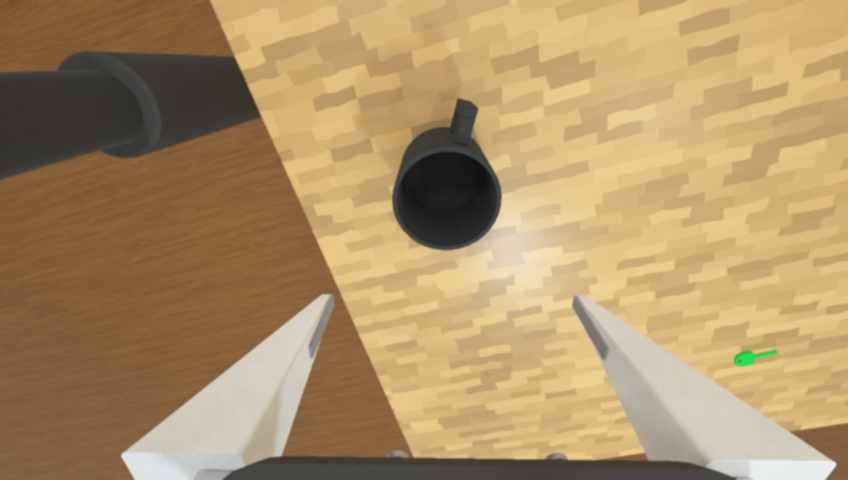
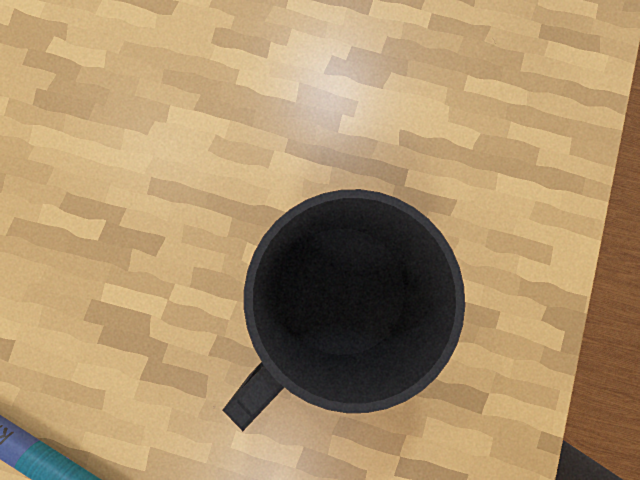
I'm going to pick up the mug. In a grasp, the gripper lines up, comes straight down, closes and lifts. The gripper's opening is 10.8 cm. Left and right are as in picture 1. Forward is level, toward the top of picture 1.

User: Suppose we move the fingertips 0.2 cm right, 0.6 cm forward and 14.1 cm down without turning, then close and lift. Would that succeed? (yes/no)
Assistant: yes

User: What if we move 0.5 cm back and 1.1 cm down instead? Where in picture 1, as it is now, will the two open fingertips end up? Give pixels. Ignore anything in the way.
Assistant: (340, 294) and (562, 295)

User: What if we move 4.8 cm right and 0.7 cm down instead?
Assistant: (439, 291) and (671, 292)

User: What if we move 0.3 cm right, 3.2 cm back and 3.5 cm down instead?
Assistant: (359, 309) and (546, 310)

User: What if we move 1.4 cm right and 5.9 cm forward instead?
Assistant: (352, 171) and (637, 170)

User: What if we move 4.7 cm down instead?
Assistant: (353, 251) and (543, 251)

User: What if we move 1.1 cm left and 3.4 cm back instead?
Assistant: (319, 356) and (537, 357)

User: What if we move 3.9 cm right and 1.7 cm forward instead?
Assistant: (418, 268) and (670, 269)

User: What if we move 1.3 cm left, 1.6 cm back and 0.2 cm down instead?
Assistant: (312, 323) and (538, 324)
